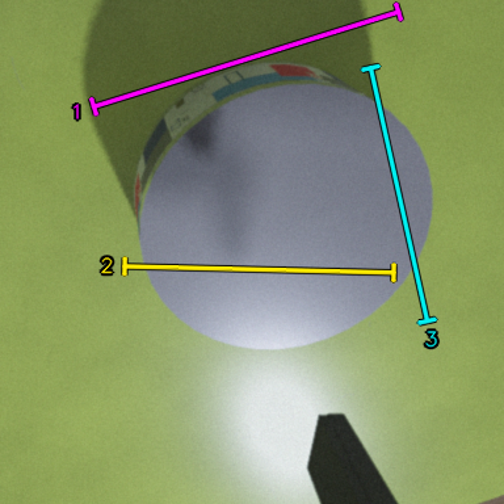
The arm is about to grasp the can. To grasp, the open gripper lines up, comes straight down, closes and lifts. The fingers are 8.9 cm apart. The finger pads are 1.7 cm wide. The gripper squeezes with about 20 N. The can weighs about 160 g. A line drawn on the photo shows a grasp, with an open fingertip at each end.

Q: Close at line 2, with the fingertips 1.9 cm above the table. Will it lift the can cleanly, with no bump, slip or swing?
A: Yes.
